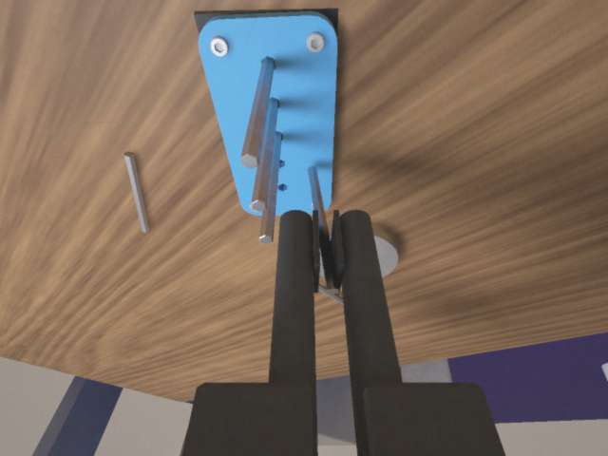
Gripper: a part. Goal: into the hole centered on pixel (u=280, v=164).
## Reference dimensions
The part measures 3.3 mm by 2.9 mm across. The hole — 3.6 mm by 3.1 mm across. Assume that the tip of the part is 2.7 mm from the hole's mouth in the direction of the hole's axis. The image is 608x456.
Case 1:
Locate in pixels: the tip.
(311,169)

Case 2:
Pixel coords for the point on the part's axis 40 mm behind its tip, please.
(330,271)

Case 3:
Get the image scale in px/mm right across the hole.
3.0

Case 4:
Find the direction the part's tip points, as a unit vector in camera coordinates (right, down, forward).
[-0.10, -0.76, 0.64]

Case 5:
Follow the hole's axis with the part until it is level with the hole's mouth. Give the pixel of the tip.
(311,164)

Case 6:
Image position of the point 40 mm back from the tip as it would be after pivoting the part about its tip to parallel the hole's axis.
(314,271)

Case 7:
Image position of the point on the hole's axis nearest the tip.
(279,169)

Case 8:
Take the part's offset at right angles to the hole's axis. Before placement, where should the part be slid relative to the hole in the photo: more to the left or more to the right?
It should be slid more to the left.

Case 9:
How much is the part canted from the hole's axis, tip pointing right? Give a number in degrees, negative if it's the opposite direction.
-6

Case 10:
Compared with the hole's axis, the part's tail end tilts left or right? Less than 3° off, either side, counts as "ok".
Right

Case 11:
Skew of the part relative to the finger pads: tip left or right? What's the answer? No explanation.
Left

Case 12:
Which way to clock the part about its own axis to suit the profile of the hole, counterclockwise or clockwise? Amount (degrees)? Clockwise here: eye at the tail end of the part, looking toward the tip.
Hard to tell from this view: probably between 16° clockwise and 14° counterclockwise. I'd look again from closer, or from another side.

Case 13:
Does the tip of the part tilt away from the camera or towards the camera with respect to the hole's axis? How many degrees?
0°
